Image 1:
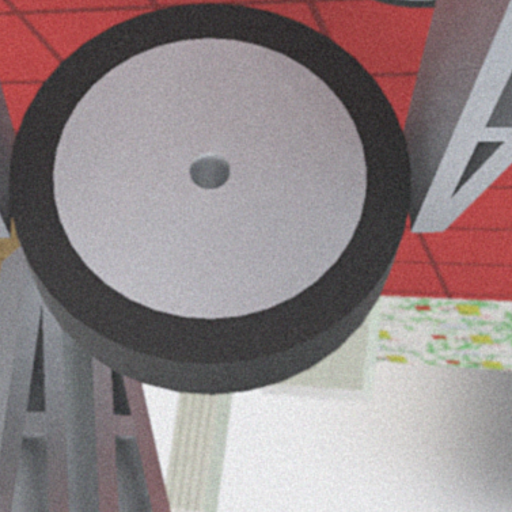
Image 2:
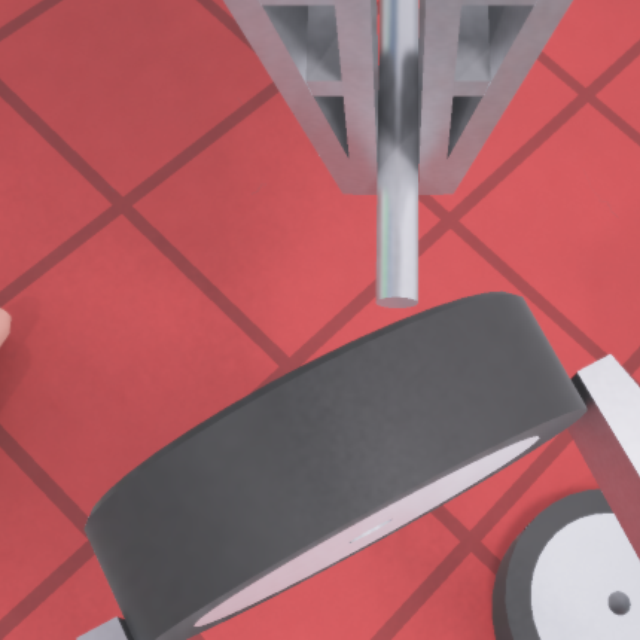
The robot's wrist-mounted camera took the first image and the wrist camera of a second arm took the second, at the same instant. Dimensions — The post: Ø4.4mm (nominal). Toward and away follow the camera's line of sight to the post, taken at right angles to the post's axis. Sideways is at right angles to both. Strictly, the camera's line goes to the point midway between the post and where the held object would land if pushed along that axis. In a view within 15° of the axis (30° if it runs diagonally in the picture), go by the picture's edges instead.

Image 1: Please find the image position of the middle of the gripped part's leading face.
(210, 216)

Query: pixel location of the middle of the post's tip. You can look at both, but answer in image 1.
(113, 240)

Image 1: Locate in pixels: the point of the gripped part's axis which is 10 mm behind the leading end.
(210, 182)

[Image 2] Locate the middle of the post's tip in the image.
(396, 302)

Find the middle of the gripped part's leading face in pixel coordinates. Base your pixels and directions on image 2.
(309, 412)

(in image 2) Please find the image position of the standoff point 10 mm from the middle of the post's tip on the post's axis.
(396, 399)

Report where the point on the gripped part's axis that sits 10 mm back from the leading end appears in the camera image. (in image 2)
(356, 502)

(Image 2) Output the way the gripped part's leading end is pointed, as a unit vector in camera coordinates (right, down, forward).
[-0.47, -0.84, 0.26]

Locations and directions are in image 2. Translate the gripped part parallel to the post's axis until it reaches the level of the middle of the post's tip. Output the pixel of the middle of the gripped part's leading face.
(312, 301)

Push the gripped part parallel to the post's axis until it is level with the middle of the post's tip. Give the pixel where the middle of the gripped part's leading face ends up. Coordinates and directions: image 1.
(171, 247)

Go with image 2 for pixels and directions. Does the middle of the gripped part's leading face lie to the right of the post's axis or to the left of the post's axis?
left

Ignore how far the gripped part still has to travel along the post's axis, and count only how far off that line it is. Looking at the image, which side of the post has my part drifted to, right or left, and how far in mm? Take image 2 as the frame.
Left, 8.6 mm

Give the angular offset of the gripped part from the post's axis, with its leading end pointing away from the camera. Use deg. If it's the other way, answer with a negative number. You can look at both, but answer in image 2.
-1

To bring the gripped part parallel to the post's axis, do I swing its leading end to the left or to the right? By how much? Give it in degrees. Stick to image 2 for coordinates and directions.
29 degrees right

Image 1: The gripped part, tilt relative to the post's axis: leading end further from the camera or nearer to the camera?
further

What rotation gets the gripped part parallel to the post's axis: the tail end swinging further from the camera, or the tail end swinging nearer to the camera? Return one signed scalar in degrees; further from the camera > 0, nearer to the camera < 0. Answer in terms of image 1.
21
